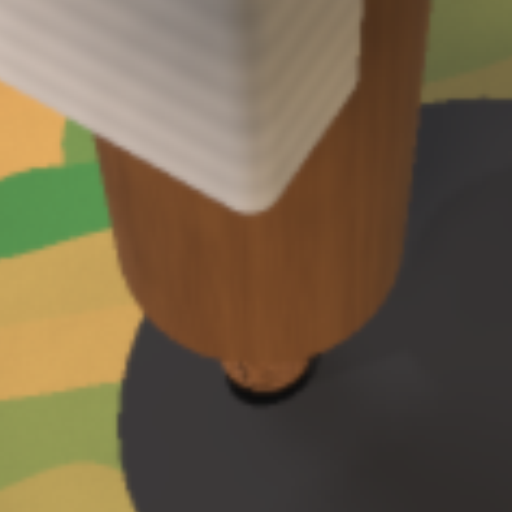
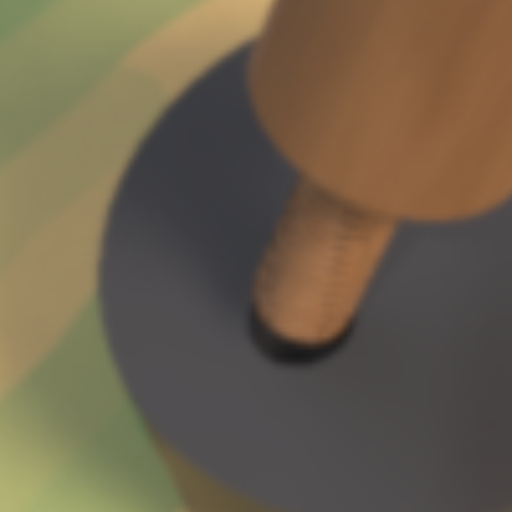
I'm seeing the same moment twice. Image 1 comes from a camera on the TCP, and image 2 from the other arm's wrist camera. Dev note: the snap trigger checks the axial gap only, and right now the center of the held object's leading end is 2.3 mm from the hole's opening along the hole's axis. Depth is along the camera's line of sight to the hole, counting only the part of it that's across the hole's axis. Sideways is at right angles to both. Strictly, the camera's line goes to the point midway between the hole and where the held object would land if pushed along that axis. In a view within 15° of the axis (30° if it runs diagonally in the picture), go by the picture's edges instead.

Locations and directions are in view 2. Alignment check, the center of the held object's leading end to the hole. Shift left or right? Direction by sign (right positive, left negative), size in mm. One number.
-0.3
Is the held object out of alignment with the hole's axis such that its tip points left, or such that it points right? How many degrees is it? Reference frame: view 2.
Left, 26 degrees
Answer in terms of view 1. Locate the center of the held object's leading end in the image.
[265, 348]
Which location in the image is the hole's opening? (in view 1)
[273, 362]
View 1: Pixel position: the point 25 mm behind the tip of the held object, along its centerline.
[259, 219]
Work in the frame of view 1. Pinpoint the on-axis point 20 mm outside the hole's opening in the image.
[170, 225]
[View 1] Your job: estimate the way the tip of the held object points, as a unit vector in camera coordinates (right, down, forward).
[0.01, 0.43, 0.90]
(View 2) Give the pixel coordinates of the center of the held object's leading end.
[300, 302]
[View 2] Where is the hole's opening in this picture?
[301, 318]
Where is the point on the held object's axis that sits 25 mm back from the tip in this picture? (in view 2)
[403, 82]
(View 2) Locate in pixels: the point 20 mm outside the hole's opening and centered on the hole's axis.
[254, 167]
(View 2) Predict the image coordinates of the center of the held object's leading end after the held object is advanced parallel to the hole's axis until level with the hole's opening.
[305, 317]
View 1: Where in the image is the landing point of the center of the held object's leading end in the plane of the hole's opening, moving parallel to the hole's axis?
[275, 362]
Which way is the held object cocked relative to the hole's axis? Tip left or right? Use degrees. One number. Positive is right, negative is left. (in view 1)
-12
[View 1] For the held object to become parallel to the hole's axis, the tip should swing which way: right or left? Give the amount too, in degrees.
Right, 12 degrees
